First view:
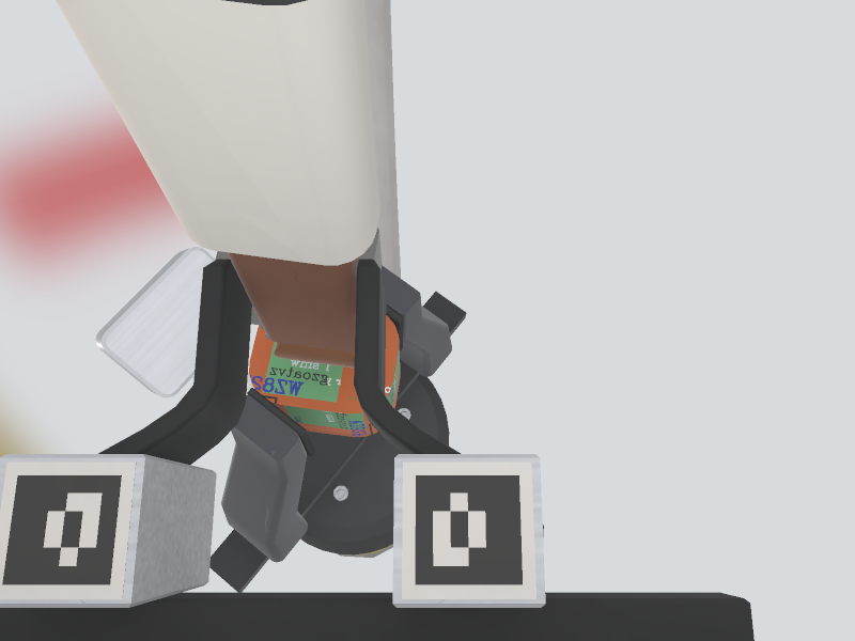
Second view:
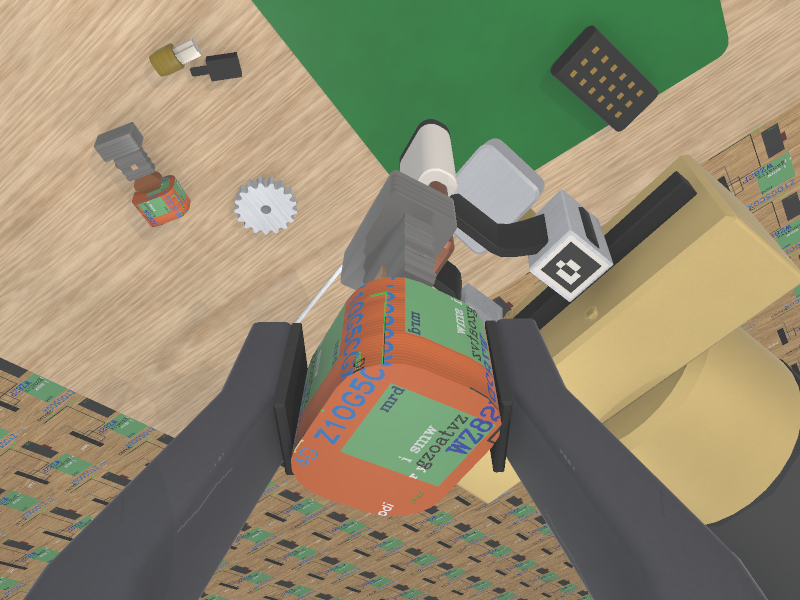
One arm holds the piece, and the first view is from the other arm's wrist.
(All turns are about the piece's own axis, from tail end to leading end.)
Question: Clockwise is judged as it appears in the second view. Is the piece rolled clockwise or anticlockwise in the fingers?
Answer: clockwise
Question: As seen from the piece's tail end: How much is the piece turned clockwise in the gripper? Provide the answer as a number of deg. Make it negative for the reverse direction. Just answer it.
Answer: 29.6
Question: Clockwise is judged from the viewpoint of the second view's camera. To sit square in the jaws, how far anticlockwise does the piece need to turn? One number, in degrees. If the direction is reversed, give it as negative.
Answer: 29.6
